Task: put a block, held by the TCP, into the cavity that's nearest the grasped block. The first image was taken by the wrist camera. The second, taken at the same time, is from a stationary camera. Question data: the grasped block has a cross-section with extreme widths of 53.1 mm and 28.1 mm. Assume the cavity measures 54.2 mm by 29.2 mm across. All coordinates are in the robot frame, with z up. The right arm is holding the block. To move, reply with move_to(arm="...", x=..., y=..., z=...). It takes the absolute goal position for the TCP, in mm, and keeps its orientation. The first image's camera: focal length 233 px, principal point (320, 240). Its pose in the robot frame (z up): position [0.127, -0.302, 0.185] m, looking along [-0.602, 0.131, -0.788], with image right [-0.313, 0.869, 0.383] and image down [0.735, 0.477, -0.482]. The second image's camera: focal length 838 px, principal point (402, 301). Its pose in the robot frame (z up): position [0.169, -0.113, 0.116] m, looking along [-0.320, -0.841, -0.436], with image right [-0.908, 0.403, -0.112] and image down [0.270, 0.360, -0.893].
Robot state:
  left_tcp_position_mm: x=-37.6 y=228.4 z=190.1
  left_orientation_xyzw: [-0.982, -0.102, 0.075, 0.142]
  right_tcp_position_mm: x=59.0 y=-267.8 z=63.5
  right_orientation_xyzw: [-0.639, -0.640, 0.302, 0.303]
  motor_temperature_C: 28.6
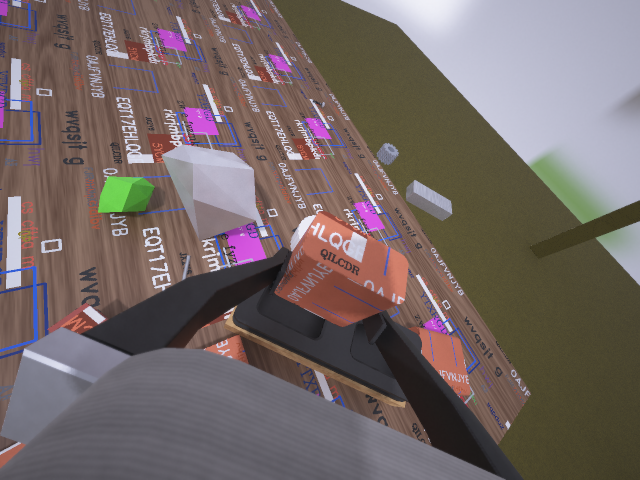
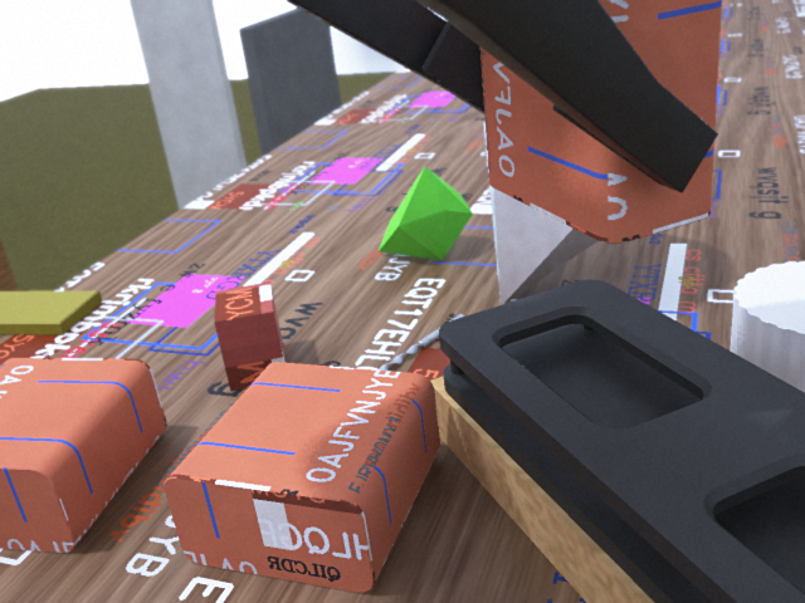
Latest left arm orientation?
[-0.982, -0.102, 0.075, 0.142]
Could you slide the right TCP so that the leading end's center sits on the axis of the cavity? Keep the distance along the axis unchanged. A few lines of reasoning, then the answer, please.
Now at x=59.0 y=-267.8 z=63.5
Move by x=-0.2 y=-0.3 z=0.0
x: 59.0 - 0.2 = 58.8
y: -267.8 - 0.3 = -268.1
z: 63.5 + 0.0 = 63.5
=> move_to(arm="right", x=58.8, y=-268.1, z=63.5)
